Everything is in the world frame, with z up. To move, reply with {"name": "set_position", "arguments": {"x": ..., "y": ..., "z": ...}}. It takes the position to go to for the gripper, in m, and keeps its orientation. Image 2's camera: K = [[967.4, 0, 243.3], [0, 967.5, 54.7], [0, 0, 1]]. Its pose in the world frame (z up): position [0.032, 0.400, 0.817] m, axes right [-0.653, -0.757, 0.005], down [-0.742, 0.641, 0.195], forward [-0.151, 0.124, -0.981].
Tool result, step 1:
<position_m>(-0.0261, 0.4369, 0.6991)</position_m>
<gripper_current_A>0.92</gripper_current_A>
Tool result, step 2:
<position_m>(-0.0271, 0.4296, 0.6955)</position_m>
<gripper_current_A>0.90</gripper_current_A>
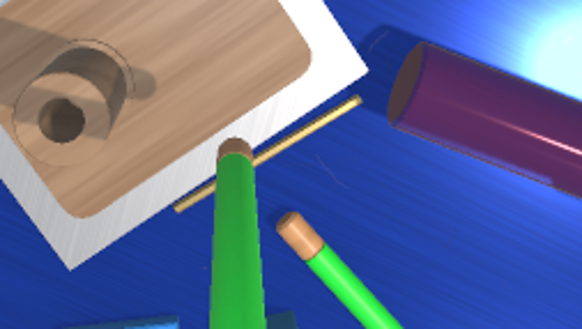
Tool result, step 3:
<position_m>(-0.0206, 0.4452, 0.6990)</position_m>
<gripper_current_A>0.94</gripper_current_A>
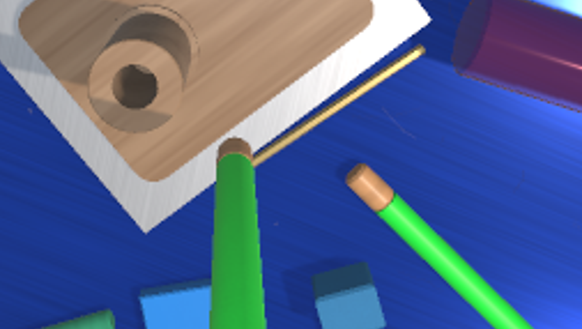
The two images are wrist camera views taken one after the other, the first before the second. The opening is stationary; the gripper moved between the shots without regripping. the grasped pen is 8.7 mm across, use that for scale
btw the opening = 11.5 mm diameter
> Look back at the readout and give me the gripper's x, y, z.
(-0.0206, 0.4452, 0.6990)

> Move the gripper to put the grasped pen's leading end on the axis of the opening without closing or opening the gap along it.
{"name": "set_position", "arguments": {"x": 0.0072, "y": 0.4539, "z": 0.6990}}

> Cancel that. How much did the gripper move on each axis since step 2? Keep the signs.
(0.0065, 0.0156, 0.0035)
